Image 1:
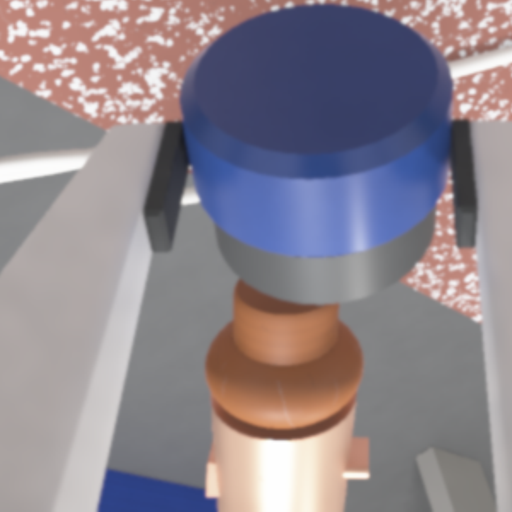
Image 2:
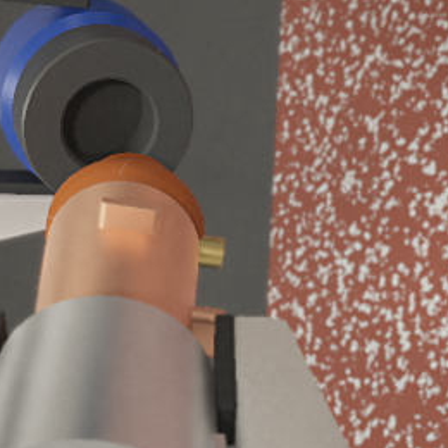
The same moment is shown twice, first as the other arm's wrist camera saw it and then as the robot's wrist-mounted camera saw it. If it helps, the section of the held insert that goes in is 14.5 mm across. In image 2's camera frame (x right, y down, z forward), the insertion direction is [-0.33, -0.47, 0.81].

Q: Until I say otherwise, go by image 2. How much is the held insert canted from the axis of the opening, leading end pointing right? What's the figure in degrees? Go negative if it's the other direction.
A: 18
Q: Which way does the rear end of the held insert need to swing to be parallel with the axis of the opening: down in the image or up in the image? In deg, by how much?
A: Up, 1°
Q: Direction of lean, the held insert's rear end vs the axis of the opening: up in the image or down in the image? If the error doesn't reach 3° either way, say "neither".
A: neither
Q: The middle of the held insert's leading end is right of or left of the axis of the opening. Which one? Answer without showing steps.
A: Left
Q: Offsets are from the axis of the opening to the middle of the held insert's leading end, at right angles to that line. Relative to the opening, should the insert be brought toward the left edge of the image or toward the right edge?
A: It should be brought toward the right edge.
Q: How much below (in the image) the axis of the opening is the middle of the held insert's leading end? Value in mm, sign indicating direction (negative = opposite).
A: 6
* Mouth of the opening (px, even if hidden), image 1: x=326, y=218
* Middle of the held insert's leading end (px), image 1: x=287, y=286
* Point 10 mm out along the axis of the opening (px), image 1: x=330, y=270
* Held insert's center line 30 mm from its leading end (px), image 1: x=282, y=461
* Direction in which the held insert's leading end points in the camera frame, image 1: [0.07, -0.93, -0.35]
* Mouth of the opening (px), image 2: x=110, y=126
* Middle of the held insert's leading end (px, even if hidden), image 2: x=130, y=195
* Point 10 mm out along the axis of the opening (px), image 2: x=126, y=148
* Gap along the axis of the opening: 14 mm
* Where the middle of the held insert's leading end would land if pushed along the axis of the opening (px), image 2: x=108, y=162
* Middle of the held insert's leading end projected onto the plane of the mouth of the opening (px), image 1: x=279, y=216
